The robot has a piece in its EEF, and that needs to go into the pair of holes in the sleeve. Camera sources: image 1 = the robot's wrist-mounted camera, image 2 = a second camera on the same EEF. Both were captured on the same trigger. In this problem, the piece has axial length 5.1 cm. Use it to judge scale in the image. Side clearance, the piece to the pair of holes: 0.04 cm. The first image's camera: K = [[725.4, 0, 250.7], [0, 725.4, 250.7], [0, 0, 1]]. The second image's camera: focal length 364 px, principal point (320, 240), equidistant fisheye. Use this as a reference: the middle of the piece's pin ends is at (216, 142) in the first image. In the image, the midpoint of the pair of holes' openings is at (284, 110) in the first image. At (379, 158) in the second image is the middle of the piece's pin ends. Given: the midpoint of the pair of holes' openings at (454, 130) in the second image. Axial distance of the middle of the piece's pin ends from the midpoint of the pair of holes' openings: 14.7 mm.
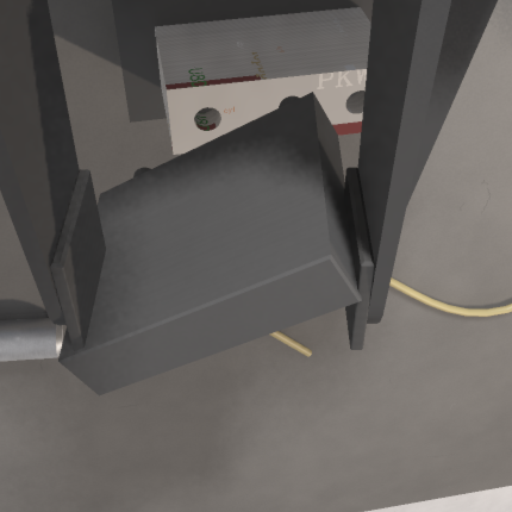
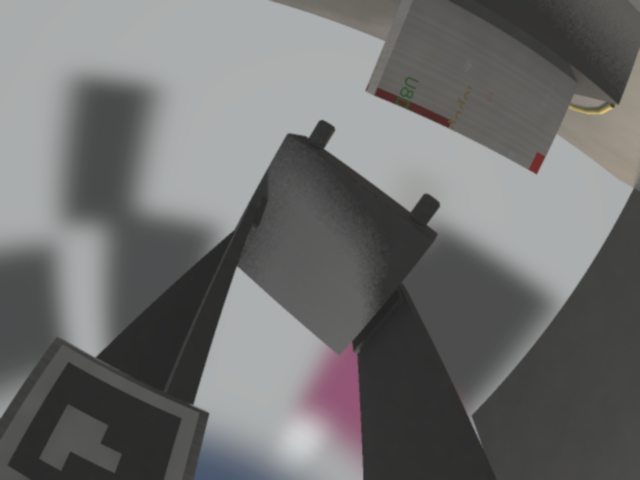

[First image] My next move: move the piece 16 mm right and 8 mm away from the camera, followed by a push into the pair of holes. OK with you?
No. Swing the piece's rear end 10° right and 3° away from the camera, pivoting on its leading end. Turn it 29° clockwise, as seen from its rear end. Then make that move, and push it straight in.
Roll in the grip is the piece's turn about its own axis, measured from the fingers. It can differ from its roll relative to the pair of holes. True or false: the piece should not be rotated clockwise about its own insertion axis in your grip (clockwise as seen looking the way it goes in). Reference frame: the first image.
False
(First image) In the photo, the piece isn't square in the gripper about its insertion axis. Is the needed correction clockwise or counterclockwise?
Clockwise
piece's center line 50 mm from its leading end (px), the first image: (203, 329)
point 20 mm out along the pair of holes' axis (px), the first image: (305, 163)
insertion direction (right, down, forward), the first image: [-0.18, -0.68, 0.72]
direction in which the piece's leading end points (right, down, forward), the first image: [0.00, -0.68, 0.73]
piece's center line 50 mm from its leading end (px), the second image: (287, 296)
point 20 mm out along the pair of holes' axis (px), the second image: (424, 193)
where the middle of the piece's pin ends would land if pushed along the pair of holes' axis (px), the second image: (401, 106)
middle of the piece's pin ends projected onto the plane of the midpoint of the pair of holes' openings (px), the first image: (206, 104)
